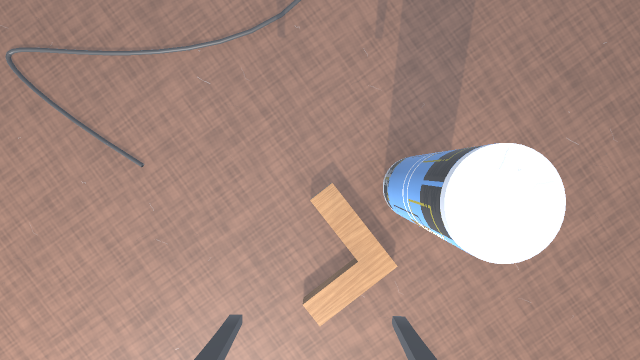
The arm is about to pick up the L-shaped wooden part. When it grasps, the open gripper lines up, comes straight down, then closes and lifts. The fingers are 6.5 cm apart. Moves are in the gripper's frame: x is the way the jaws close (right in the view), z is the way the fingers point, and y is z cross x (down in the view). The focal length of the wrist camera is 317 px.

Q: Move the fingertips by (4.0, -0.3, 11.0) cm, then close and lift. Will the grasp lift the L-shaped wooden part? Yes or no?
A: No

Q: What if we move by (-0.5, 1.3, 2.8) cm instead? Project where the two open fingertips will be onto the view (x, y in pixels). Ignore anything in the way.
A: (244, 319) and (369, 320)

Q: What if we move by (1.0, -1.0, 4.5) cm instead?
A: (278, 265) and (391, 266)
